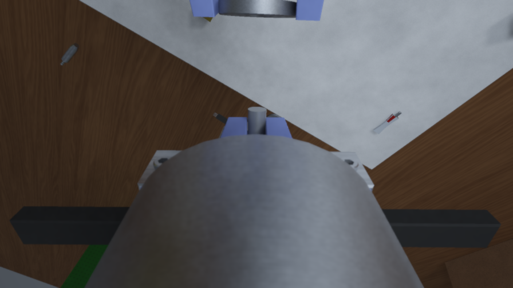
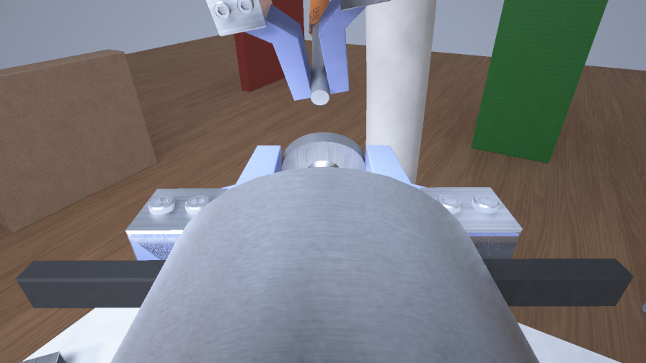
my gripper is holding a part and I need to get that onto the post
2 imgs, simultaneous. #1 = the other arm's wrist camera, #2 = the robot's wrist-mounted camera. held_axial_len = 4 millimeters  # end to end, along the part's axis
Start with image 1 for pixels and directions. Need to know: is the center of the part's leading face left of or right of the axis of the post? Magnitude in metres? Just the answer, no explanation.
left, 0.0009 m
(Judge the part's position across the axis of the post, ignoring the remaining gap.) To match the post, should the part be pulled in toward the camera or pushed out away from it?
Pulled in
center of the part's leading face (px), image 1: (257, 16)
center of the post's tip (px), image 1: (257, 109)
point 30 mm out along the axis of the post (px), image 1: (260, 27)
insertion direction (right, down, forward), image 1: [-0.03, 0.92, 0.39]
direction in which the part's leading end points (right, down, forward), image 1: [-0.04, 0.92, 0.39]
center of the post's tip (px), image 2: (320, 97)
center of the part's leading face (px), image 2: (323, 162)
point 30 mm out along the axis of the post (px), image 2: (320, 151)
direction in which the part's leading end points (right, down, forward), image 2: [0.00, -0.77, 0.64]
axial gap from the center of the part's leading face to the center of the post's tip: 0.0336 m
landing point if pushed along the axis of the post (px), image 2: (322, 100)
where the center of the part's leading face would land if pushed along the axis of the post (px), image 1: (255, 108)
